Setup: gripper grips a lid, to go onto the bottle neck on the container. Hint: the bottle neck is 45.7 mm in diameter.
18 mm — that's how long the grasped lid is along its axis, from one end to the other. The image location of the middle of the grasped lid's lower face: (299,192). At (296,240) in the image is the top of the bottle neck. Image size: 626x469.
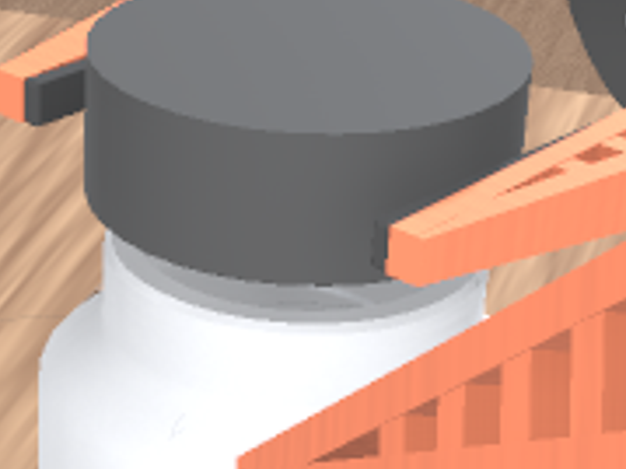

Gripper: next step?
It's lined up and straight, so slide it straight on.
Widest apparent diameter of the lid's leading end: 431 px
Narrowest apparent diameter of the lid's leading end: 175 px
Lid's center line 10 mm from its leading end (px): (304,111)
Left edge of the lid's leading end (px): (85,182)
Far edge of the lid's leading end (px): (305,111)
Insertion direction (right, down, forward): [-0.02, 0.83, 0.56]
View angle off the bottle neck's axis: 65 deg
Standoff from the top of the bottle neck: 6 mm
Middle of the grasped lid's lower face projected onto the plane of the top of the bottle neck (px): (296,239)
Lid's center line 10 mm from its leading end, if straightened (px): (305,111)
